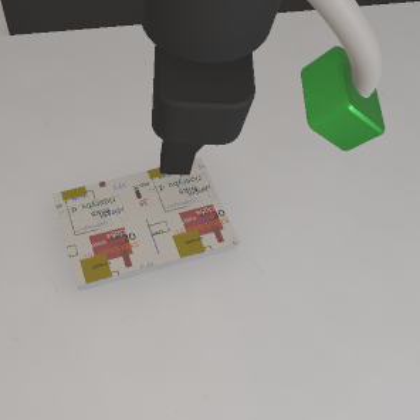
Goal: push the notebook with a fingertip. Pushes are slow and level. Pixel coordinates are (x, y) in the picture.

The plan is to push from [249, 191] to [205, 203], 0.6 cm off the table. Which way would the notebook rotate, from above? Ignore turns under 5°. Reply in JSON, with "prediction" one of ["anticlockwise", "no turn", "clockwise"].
{"prediction": "no turn"}

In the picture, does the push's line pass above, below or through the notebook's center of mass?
Through it

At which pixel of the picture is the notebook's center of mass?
[142, 220]

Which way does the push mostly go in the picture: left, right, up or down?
left
